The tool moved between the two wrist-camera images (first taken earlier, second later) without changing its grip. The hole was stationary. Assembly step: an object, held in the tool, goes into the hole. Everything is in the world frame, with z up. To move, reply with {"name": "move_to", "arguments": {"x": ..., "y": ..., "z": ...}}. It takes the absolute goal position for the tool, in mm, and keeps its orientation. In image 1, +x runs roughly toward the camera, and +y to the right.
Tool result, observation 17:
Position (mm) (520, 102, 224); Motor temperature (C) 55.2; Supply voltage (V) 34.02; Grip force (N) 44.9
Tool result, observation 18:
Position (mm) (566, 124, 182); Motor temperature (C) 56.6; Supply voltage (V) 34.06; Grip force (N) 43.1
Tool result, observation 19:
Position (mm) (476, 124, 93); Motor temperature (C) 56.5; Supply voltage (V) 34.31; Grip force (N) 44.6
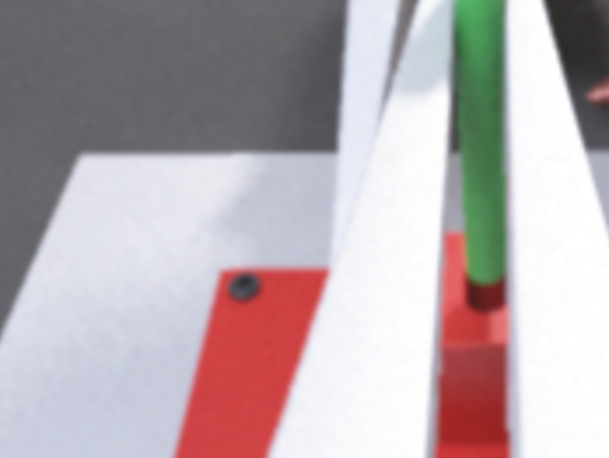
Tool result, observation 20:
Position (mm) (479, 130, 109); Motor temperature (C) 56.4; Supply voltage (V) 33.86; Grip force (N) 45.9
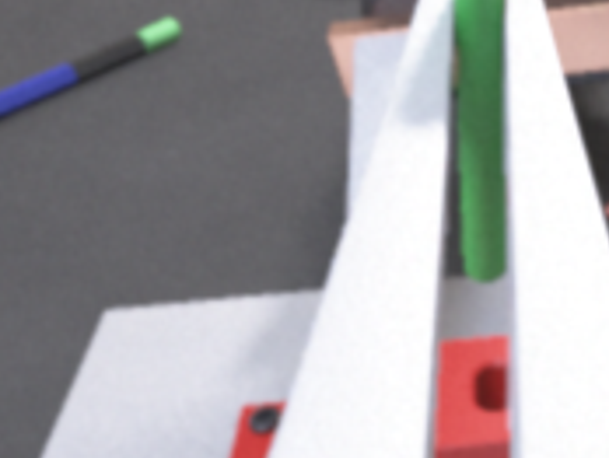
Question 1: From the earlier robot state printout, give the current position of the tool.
(479, 130, 109)
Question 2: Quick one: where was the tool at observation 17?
(520, 102, 224)
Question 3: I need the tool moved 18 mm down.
{"name": "move_to", "arguments": {"x": 479, "y": 130, "z": 91}}
